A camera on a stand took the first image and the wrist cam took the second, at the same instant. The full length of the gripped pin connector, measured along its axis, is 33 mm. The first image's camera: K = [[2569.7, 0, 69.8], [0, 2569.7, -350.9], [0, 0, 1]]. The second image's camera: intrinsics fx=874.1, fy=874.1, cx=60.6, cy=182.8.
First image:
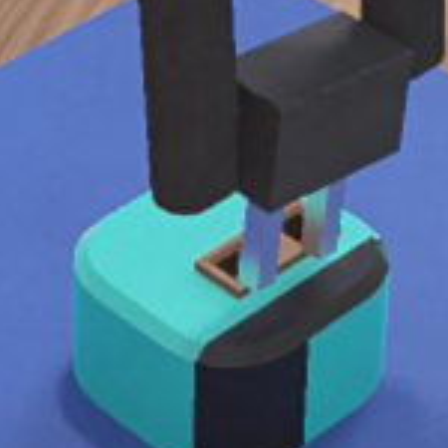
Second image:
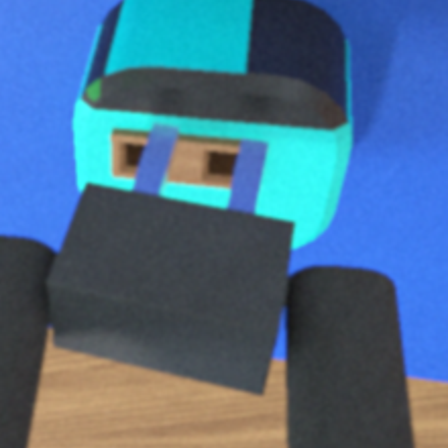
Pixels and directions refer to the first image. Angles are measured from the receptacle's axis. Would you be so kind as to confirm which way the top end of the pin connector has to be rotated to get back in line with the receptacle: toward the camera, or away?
Toward
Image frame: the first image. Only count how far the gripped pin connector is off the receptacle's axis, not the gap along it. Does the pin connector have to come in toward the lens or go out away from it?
out
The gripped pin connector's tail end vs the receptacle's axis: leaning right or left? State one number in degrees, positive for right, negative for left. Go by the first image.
4
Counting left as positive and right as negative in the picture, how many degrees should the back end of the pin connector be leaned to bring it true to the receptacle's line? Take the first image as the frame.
4°
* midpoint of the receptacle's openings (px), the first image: (269, 242)
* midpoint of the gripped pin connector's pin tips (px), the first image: (287, 265)
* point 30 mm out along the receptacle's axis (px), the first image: (276, 63)
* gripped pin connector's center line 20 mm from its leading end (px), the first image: (302, 140)
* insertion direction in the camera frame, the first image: [0.00, 0.90, 0.44]
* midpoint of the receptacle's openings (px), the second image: (182, 163)
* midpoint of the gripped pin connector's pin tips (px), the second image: (209, 141)
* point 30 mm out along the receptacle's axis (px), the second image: (155, 339)
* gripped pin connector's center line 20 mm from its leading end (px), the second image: (179, 254)
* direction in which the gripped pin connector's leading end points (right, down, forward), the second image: [0.29, -0.71, 0.65]
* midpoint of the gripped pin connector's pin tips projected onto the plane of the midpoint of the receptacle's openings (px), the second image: (210, 130)
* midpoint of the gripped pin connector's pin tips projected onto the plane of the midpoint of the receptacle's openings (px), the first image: (287, 278)
